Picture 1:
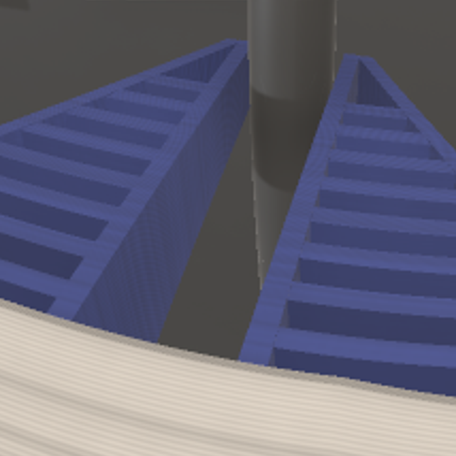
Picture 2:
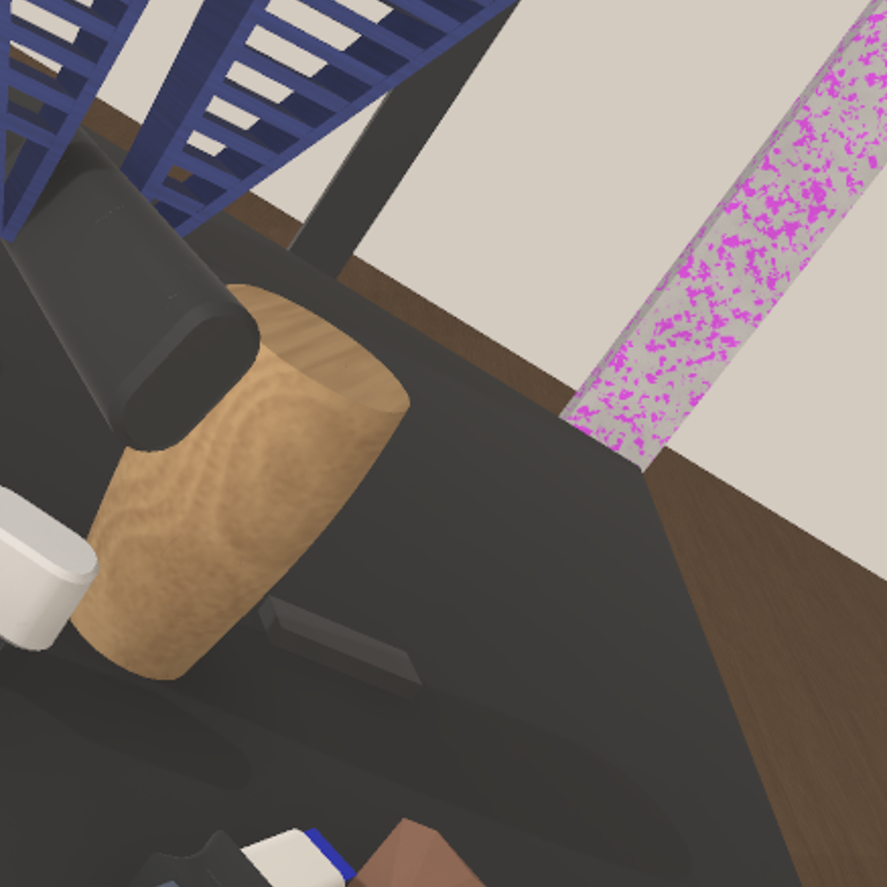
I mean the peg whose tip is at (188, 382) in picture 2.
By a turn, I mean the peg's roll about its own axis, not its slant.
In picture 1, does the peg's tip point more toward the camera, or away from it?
away
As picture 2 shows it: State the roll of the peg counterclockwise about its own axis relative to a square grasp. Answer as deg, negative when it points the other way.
-15
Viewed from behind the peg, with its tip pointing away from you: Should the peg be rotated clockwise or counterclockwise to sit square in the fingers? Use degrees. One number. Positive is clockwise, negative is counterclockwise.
15
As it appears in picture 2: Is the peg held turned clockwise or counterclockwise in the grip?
clockwise
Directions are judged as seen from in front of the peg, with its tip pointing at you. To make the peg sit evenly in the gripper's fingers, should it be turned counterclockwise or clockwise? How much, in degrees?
counterclockwise, 15 deg
